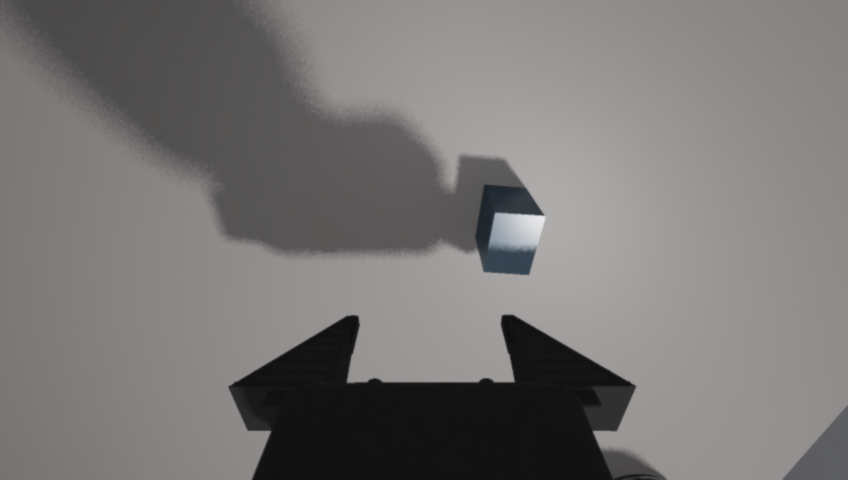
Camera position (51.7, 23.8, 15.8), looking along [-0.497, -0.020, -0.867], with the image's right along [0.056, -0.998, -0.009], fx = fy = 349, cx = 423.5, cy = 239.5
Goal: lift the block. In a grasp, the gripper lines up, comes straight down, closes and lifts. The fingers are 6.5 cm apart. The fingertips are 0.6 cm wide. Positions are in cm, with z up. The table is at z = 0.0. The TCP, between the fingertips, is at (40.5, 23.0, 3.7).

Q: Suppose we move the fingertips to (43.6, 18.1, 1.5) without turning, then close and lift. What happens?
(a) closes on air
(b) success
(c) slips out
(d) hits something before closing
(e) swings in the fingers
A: b

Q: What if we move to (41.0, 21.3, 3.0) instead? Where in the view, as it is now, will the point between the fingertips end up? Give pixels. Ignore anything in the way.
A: (466, 302)

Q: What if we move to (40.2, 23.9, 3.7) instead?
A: (409, 324)

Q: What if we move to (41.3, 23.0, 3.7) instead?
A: (431, 306)
